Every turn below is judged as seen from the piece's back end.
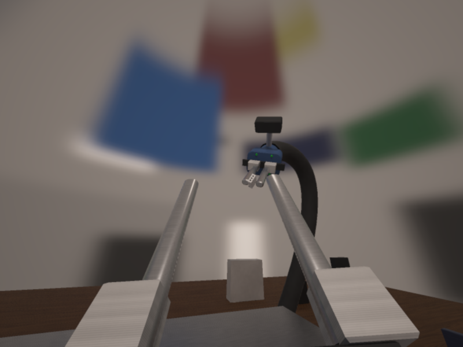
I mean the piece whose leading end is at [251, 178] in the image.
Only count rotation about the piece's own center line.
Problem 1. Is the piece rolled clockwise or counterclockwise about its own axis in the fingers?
Counterclockwise
